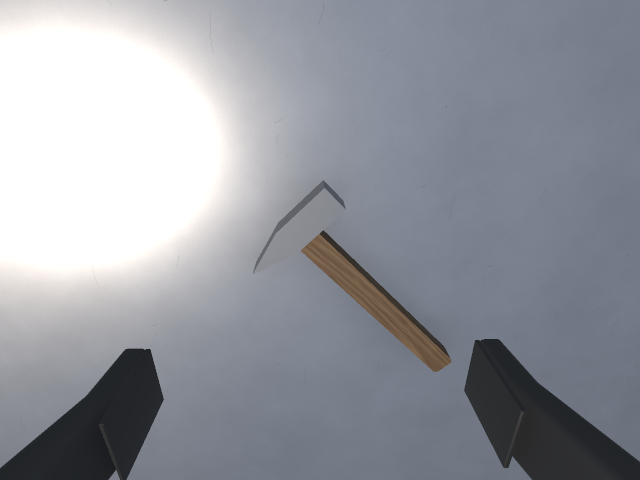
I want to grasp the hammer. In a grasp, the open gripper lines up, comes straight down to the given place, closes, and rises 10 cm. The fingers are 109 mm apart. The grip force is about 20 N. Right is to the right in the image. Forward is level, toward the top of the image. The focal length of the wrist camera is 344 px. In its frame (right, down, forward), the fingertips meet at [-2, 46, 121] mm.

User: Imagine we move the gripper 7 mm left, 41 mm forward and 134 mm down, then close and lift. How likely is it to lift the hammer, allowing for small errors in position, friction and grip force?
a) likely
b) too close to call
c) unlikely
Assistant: c

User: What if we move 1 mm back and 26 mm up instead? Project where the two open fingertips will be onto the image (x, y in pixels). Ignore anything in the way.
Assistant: [120, 448] and [507, 435]

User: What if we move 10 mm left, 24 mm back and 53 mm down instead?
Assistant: [188, 332] and [398, 326]

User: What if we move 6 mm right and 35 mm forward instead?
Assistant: [156, 288] and [507, 280]

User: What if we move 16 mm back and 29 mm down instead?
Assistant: [190, 351] and [435, 345]
